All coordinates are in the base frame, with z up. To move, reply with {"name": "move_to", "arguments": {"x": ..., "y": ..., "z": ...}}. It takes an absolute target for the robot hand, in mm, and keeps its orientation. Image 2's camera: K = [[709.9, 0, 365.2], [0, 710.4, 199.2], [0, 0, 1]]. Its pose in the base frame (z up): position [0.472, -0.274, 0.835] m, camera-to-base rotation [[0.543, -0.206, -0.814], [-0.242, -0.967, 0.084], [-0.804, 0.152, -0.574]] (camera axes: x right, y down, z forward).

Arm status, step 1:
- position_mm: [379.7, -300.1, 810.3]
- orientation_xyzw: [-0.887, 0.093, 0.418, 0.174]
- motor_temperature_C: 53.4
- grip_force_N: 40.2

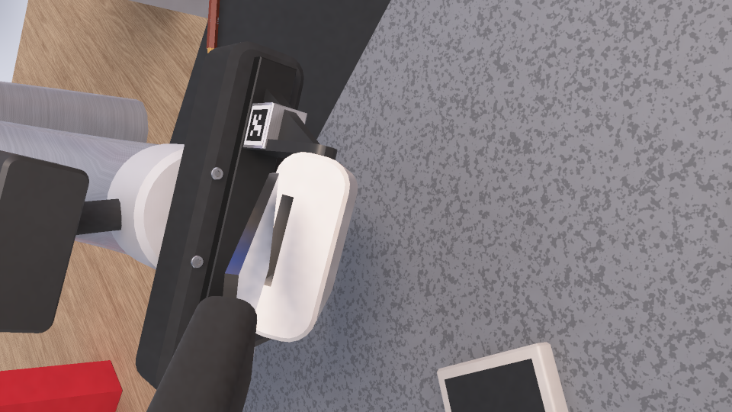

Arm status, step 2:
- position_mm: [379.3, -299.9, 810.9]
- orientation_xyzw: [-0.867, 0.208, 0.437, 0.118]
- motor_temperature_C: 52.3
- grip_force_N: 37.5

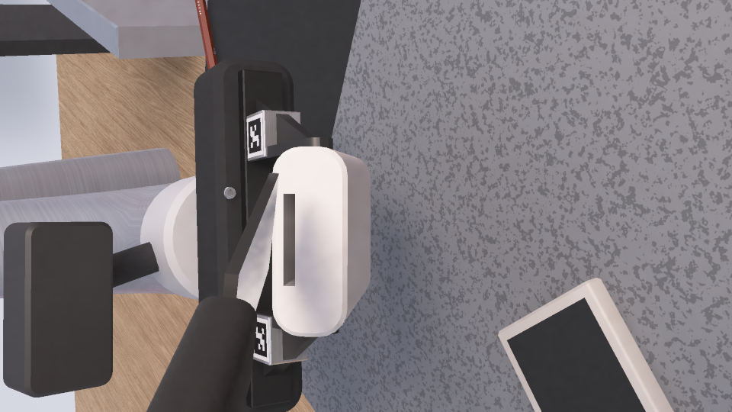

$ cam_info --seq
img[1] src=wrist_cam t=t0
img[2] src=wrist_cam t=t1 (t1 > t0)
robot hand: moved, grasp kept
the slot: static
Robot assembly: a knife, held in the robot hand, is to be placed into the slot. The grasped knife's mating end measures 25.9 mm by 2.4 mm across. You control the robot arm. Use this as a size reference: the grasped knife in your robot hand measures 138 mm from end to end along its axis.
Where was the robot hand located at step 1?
[379.7, -300.1, 810.3]
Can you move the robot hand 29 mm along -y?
{"name": "move_to", "arguments": {"x": 379.3, "y": -328.9, "z": 810.9}}
